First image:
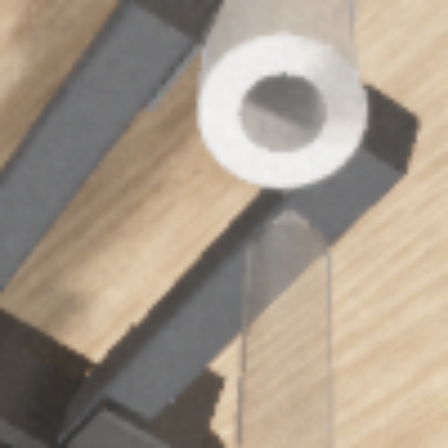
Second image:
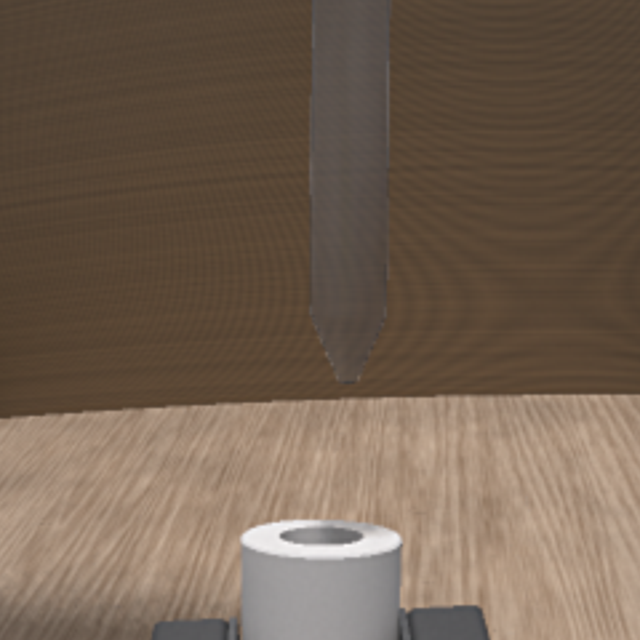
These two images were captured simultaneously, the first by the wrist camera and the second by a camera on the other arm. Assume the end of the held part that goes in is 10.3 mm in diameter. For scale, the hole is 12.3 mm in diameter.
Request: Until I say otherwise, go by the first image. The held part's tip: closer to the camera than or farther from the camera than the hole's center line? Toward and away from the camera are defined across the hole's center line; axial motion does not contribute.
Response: Farther

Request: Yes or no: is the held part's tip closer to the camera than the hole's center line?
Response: No

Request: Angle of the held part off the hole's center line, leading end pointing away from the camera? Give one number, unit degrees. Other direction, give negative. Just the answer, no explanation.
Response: -2.1

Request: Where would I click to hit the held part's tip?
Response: [289, 220]

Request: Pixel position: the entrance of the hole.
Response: [282, 113]

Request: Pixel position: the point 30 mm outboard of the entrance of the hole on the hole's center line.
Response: [289, 210]

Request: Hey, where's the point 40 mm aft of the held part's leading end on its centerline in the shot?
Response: [285, 405]

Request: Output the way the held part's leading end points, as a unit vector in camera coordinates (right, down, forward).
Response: [-0.01, -0.65, 0.76]

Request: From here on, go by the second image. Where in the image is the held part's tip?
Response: [347, 382]

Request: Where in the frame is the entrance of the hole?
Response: [321, 535]

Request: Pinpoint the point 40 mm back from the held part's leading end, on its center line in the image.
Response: [350, 90]

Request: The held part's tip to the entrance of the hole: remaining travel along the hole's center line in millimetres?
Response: 22 mm

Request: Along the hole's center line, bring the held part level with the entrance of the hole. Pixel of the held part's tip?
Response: [345, 542]

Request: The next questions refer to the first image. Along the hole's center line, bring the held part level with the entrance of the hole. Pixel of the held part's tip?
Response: [284, 148]

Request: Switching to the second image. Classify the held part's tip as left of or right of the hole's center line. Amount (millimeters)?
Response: Right, 3 mm
